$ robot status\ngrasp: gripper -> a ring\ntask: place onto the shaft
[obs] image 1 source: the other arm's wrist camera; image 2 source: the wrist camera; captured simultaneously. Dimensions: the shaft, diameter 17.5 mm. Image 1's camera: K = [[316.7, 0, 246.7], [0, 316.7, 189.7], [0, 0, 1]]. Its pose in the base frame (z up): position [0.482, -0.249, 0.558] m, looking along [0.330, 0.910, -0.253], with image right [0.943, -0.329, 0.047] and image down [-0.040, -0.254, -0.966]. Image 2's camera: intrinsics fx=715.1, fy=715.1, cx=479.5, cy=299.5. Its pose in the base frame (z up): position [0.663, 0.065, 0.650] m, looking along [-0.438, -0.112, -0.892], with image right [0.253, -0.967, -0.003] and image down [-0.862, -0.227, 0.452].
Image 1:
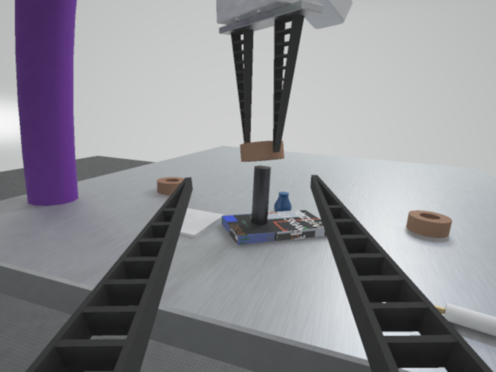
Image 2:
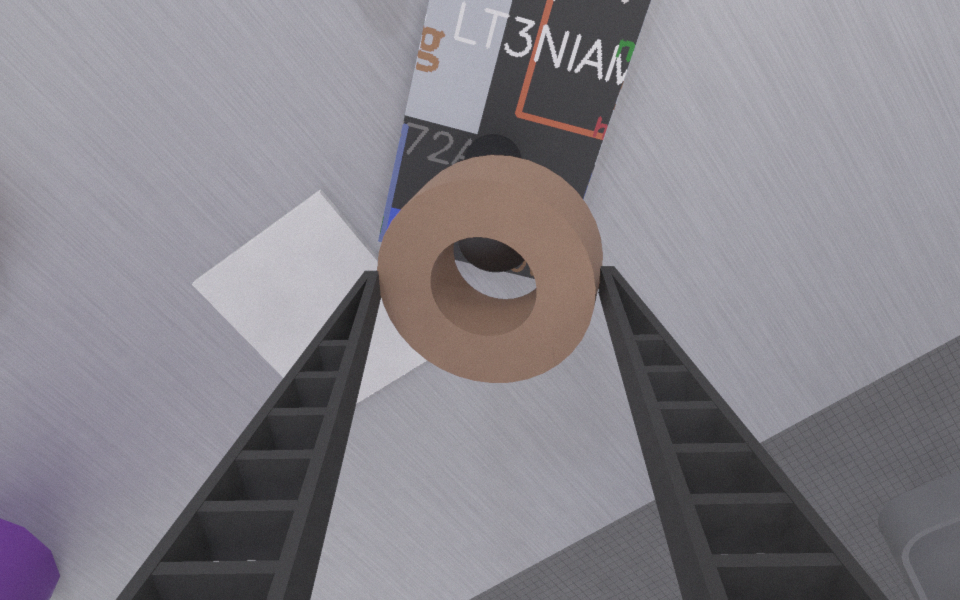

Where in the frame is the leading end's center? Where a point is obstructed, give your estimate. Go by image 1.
(262, 160)
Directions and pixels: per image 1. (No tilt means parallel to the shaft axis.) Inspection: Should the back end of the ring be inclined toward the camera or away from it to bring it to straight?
The back end should be inclined 11° toward the camera.
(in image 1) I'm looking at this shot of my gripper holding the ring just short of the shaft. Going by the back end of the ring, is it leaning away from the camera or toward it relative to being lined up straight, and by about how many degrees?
Away from the camera, 11°
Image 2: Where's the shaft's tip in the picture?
(496, 237)
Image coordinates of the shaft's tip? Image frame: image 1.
(262, 167)
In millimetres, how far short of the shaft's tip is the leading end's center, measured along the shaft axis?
7.3 mm
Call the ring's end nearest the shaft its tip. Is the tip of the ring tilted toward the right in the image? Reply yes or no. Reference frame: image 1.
yes
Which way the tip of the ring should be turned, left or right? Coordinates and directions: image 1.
It should be turned to the left.
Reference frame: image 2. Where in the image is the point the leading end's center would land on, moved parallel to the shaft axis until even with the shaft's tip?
(500, 241)
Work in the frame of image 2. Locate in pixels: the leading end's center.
(501, 254)
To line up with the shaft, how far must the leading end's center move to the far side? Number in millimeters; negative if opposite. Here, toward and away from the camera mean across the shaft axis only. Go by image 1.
1.4
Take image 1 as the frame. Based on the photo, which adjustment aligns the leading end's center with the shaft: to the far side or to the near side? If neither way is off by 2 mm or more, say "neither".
neither
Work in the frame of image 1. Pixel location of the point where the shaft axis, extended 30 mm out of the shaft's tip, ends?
(264, 137)
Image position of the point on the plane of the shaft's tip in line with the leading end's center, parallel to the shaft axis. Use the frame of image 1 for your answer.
(262, 167)
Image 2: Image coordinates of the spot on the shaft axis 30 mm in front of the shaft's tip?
(499, 296)
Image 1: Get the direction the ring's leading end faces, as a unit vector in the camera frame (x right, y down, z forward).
[0.08, 0.99, 0.06]
